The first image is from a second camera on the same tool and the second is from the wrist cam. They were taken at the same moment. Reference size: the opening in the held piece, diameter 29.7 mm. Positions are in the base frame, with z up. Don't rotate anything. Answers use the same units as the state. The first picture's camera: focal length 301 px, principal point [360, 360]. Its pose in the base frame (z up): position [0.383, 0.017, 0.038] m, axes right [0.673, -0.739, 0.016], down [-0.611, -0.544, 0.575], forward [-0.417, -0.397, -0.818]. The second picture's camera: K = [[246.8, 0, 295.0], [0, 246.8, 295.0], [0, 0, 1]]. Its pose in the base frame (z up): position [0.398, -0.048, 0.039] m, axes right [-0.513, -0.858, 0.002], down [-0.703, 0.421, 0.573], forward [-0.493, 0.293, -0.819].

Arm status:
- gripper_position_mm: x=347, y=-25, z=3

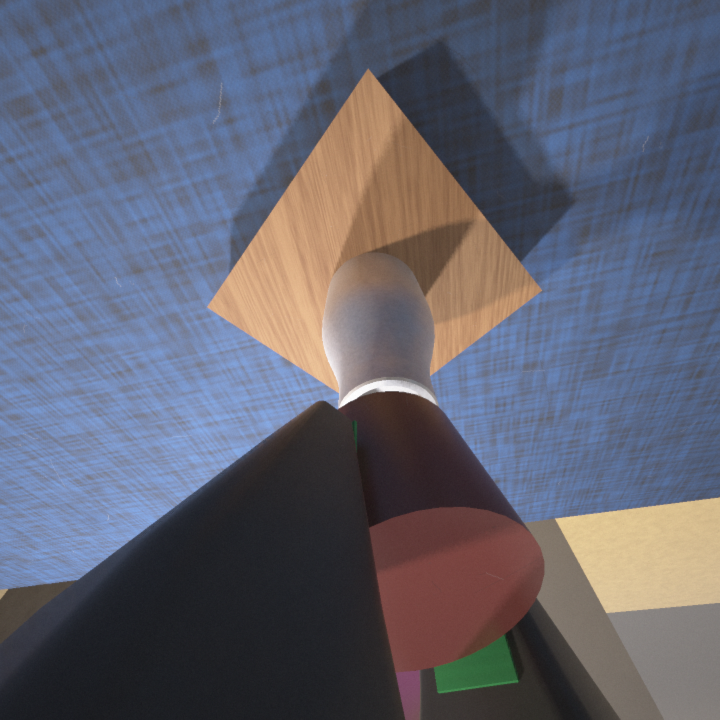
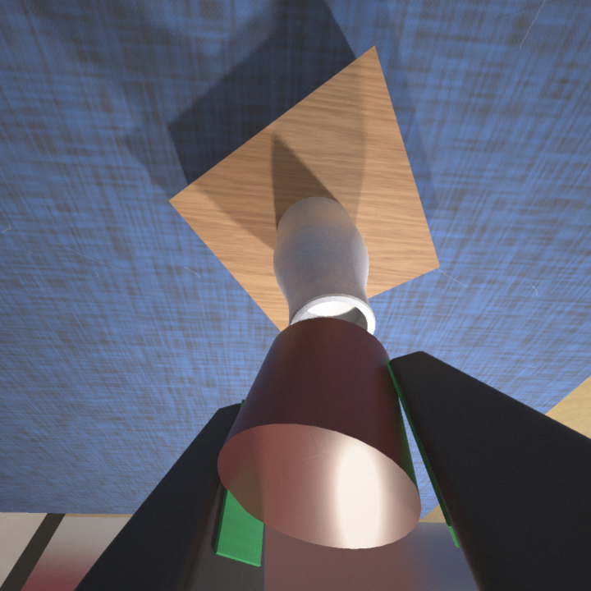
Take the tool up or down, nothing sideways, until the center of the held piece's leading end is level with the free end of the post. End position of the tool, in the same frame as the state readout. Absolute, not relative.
x=347, y=-25, z=-11
